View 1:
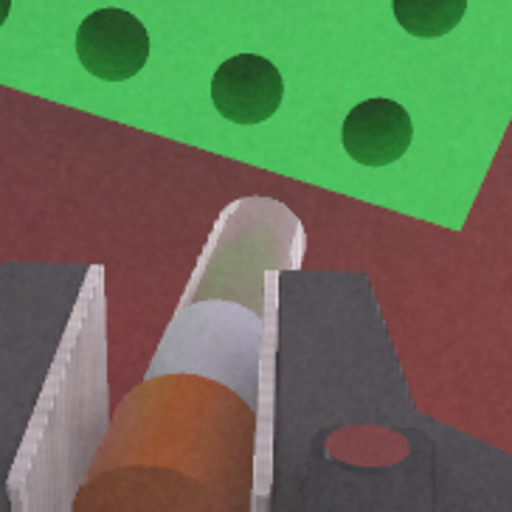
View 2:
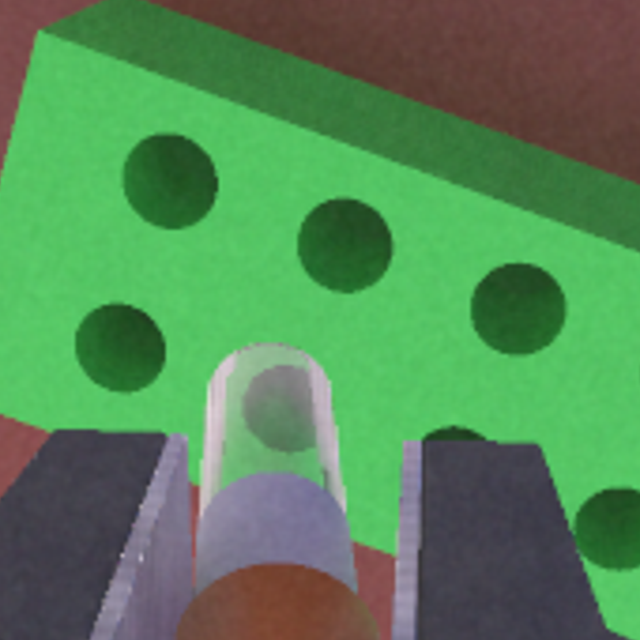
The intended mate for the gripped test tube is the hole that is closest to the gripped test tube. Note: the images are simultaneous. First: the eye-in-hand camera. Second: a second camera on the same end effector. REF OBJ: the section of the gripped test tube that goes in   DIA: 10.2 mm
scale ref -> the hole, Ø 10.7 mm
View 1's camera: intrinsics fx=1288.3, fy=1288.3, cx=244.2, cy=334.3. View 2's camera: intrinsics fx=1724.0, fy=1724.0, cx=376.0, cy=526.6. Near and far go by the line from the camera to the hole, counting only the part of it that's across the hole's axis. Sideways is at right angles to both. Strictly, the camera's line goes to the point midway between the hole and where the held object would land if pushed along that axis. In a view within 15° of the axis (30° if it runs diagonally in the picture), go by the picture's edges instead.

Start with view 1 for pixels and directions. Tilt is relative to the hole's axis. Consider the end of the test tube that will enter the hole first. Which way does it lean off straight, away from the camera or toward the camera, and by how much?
Away from the camera, 2°

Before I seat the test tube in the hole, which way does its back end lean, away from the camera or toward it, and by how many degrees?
Toward the camera, by 2 degrees.

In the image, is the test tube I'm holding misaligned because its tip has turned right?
Yes

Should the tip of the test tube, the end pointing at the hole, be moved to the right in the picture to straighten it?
No

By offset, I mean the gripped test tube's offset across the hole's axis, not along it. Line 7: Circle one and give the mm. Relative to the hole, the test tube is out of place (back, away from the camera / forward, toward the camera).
Back, away from the camera, 0.9 mm

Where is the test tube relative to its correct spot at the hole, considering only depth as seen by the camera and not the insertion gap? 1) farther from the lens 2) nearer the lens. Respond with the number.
1

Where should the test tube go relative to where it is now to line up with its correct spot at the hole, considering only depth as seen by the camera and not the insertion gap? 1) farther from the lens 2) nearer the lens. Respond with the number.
2
